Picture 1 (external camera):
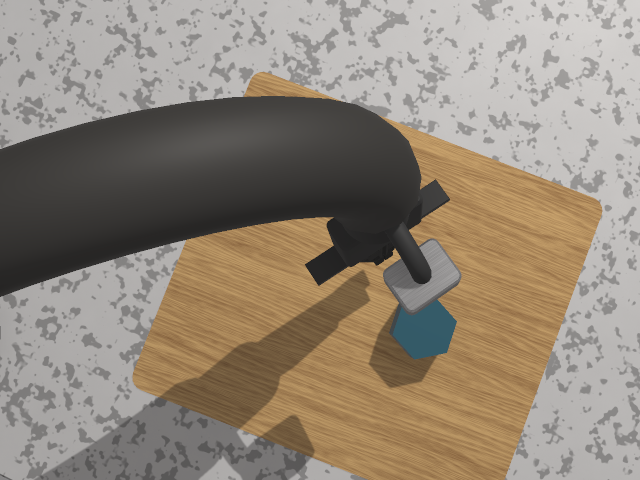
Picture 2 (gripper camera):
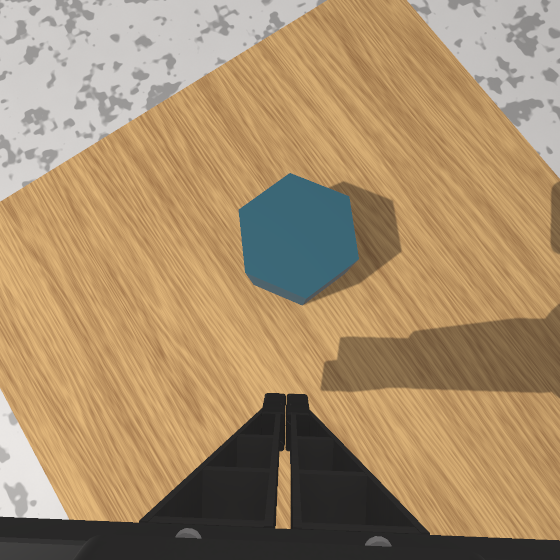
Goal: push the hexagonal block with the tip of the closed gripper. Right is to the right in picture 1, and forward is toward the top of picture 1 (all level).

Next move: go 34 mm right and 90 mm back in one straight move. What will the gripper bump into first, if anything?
The hexagonal block
